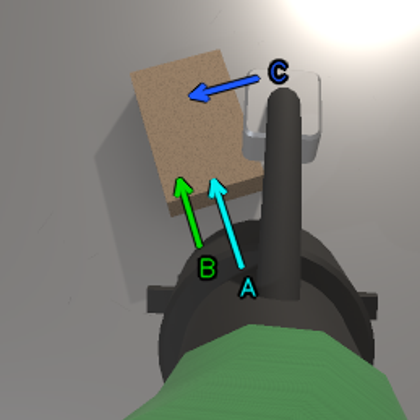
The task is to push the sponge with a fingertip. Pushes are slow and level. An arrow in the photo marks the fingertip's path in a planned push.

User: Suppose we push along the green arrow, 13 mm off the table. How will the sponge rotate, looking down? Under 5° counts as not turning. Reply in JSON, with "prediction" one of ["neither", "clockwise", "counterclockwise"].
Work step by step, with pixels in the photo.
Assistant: The push goes from (199, 245) to (179, 180).
In the photo, it goes mostly up.
The center of mass is at (195, 131).
The push's line passes left of the center of mass.
Pushing up, left of the center of mass, turns it clockwise.
Answer: {"prediction": "clockwise"}
